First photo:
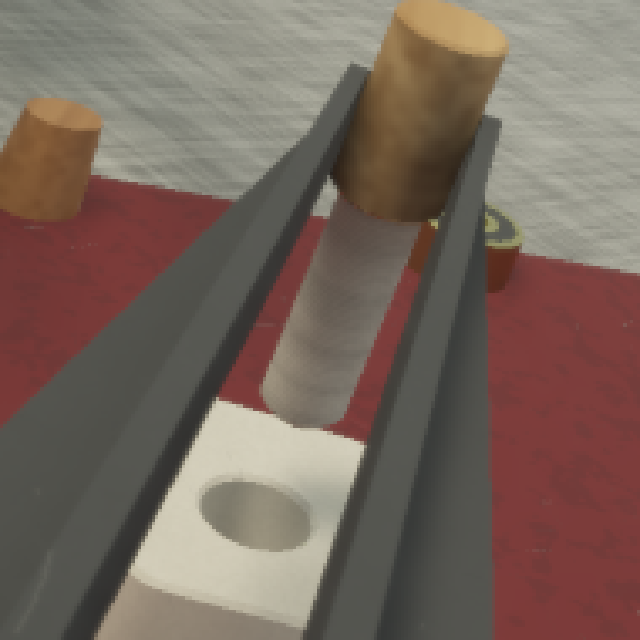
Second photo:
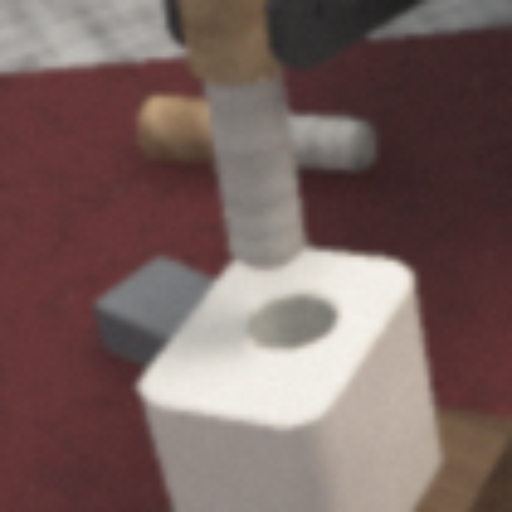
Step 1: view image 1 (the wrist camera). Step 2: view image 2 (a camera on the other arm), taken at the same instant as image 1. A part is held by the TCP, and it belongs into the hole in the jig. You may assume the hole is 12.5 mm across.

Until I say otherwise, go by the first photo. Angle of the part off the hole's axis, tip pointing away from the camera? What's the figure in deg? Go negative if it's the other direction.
+6
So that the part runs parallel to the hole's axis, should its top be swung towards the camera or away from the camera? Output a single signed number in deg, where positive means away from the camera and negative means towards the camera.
+6
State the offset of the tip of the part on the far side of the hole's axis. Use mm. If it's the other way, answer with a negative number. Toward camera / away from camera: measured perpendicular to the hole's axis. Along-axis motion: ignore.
+1.8
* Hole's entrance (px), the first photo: (257, 511)
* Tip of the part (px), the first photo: (299, 408)
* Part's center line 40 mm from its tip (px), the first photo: (429, 87)
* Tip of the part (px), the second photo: (269, 257)
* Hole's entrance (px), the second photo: (291, 319)
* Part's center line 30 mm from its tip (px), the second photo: (238, 40)
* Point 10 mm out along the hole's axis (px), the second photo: (278, 258)
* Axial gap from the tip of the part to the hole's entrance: 11.5 mm
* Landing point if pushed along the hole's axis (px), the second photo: (284, 326)
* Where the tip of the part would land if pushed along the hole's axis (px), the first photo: (261, 502)
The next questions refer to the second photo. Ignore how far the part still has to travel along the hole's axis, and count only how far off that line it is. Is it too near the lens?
Yes
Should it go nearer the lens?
No
